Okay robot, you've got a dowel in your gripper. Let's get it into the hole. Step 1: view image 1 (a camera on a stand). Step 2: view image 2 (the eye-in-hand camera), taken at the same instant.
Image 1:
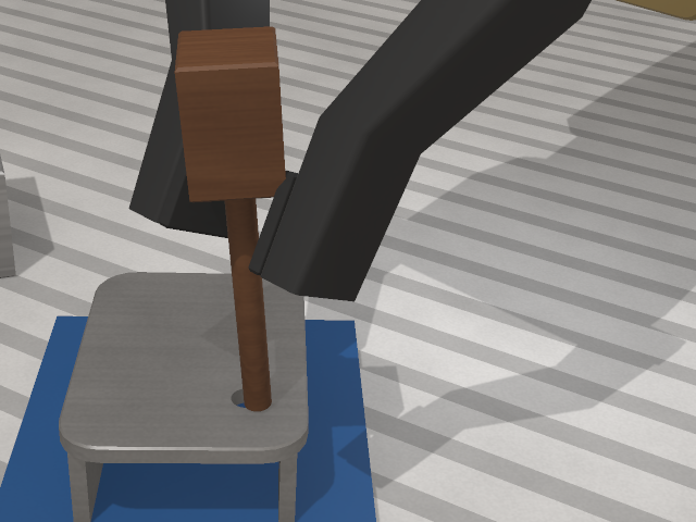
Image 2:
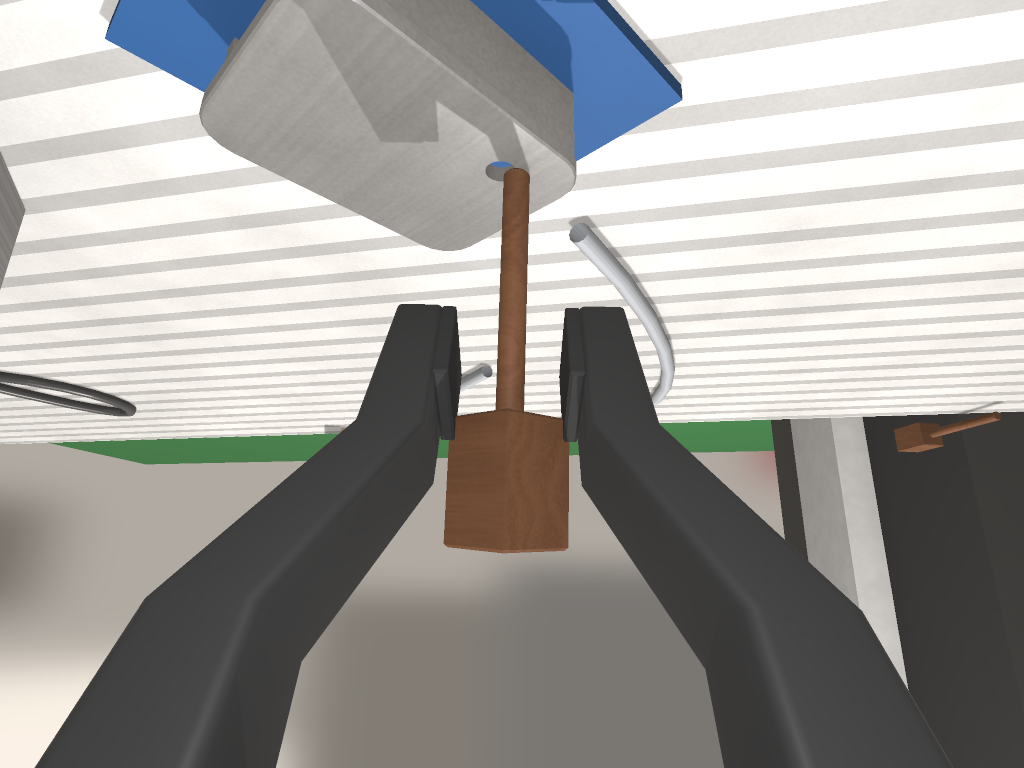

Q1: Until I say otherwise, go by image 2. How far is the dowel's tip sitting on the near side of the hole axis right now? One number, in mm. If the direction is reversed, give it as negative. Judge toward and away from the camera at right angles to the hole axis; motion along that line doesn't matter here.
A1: -0.2
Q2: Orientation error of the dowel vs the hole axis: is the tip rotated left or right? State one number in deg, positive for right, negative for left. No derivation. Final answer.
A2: 0
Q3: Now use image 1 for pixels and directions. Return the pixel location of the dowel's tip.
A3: (258, 404)
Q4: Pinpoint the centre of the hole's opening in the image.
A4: (247, 398)
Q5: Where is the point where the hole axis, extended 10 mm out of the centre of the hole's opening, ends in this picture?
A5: (247, 353)
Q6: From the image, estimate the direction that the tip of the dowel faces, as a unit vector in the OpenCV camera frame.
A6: [0.02, 0.84, 0.55]
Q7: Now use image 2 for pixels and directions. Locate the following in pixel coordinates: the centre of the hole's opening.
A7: (500, 171)
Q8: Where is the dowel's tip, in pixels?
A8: (516, 174)
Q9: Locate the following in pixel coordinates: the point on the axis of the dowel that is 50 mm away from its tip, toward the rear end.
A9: (509, 431)
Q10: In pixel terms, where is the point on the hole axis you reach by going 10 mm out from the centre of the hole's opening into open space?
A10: (499, 216)
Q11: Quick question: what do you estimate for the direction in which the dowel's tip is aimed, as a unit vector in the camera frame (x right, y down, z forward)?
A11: [0.03, -0.98, 0.21]
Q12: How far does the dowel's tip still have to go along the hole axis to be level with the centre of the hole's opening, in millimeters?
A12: 0.4 mm
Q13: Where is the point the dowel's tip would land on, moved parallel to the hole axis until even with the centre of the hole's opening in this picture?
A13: (516, 172)
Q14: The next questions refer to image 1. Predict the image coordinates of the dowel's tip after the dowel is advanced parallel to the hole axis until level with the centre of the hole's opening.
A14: (258, 405)
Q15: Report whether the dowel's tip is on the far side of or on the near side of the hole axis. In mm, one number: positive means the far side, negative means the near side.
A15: -2.4
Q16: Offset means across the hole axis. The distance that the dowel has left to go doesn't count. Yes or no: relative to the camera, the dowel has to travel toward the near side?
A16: No
